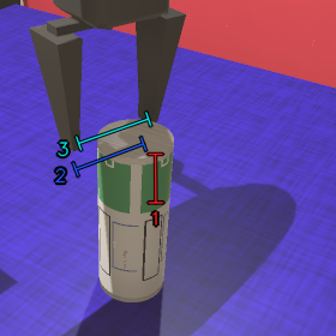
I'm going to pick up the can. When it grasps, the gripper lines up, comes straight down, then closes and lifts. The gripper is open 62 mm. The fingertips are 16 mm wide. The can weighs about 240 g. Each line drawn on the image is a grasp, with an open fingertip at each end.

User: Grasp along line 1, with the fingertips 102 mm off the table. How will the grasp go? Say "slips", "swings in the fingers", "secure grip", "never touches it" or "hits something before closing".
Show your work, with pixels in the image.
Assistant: Open fingertips: (155, 202) and (155, 154)
Way in: clear.
The fingers overlap it by 32 mm from their tips.
Width at the pads: 50 mm
Once gripped, the pads press on it about 15° from head-on.
Weight: about 240 g
Center of mass: (133, 214), 16 mm horizontally from the middle of where it's gripped
The pads can hold that.
Answer: secure grip
